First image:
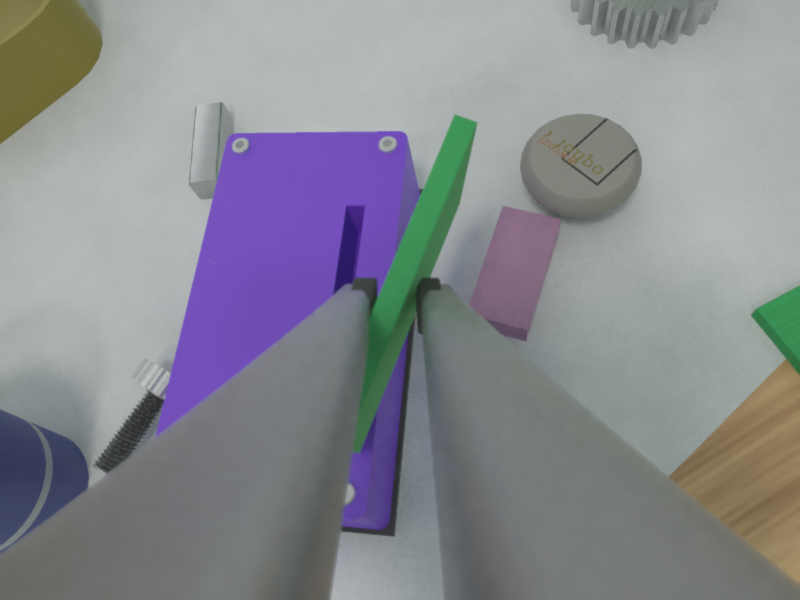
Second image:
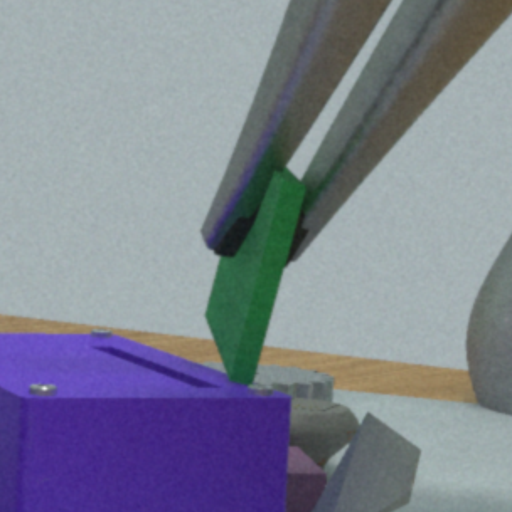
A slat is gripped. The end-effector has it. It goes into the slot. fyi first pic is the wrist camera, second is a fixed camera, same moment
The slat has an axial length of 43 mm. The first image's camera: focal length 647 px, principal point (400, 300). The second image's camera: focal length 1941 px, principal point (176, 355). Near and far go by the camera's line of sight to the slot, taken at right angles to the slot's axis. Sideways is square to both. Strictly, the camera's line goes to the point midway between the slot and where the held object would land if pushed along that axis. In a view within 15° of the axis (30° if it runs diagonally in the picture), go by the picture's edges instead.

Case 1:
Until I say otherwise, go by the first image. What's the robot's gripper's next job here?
Swing the slat's rear end 3° to the left and 12° further from the camera, pivoting on its leading end. Turn it 17° anticlockwise, as seen from its rear end. Shift the slat 14 mm to the left and 10 mm further from the camera. Then push it straight in.
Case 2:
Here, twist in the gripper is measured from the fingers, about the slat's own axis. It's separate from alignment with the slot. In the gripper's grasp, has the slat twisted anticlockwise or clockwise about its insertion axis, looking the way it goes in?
Clockwise
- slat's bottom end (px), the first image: (402, 319)
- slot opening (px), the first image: (339, 319)
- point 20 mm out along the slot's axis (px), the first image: (319, 288)
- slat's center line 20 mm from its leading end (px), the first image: (402, 300)
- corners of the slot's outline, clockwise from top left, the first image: (346, 205), (365, 205), (331, 454), (309, 452)
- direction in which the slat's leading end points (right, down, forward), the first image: [0.01, 0.24, 0.97]
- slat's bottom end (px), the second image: (226, 348)
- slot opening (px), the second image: (150, 365)
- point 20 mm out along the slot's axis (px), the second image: (155, 274)
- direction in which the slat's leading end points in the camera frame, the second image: [-0.25, 0.95, 0.19]
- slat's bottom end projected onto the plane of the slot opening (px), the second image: (225, 366)
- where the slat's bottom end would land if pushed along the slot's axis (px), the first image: (405, 324)
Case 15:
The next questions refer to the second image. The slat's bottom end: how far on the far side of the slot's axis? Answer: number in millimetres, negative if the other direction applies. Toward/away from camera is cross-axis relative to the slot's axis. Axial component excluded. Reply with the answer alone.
+6
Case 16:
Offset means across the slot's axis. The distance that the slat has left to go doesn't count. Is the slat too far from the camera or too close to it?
Too far from the camera, by 6 mm.
